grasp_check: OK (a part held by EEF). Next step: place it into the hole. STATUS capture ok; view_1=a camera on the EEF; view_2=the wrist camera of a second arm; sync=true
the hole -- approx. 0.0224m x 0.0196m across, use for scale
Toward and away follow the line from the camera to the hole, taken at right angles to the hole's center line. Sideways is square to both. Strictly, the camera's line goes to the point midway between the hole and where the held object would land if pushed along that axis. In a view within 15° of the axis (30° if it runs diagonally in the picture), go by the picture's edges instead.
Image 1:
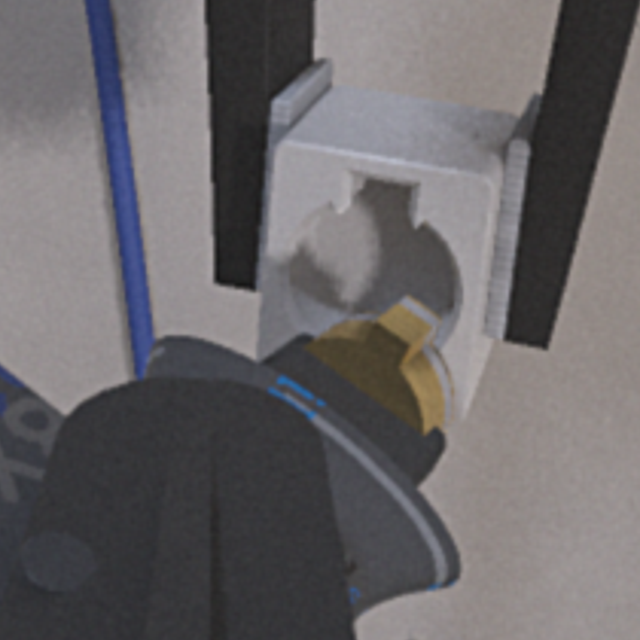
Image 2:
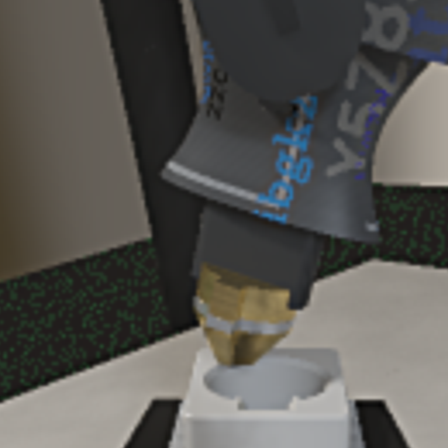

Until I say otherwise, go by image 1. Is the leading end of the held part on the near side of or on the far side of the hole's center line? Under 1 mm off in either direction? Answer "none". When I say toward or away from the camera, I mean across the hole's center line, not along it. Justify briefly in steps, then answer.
Image 1: leading end at (410, 363), hole at (369, 286)
Image 2: leading end at (234, 355), hole at (267, 378)
Let g be the gap along the axis, d the offset away from image 1's camera, and s the offset to the right in image 1
s ≈ 8.2 mm
In image 1 it looks 5.0 mm out along the axis: 0.45 g + 0.89 d - 0.05 s = 5.0
In image 2 it looks 3.9 mm out along the axis: 0.93 g + 0.34 d + 0.13 s = 3.9
Solving: g = 1.0 mm, d = 5.6 mm
Answer: Far side
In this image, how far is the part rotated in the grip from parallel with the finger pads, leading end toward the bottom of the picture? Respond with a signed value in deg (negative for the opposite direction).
2
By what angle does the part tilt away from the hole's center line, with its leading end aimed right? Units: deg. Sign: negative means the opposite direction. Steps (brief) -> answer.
Leading end at (410, 363)
20 mm back along its center line: (328, 433)
If it were straight, that would be at (368, 449)
The difference has a component of 43.3 px left
At about 9.88 px/mm, that's 43.3 / 9.88 = 4.4 mm
Its tail end leans asin(4.4 / 20) = 13° that way, so its leading end points right
Answer: 13
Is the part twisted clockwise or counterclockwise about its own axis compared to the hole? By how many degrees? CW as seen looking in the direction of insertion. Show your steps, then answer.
Across its leading end, its midline runs from (381, 342) to (438, 383)
Matched to the hole, that would run from (378, 352) to (442, 373)
So it's rolled about 20° clockwise
Answer: Clockwise, 20°
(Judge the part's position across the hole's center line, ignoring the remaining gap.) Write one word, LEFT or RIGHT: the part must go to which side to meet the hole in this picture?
LEFT
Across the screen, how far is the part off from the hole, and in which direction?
8.2 mm to the right
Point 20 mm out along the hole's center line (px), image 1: (323, 363)
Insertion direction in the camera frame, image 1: [0.24, -0.25, 0.94]
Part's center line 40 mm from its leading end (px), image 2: (288, 118)
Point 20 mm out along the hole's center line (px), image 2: (267, 258)
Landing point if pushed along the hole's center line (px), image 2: (234, 361)
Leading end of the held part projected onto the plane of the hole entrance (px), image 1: (412, 358)
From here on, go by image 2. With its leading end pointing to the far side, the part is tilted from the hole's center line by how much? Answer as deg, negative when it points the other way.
2
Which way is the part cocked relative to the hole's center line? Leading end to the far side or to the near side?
Far side
